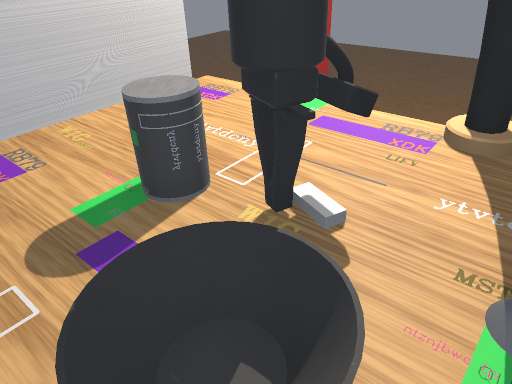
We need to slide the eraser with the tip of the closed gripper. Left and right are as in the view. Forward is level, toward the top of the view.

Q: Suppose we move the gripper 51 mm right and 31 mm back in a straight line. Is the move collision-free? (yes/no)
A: no
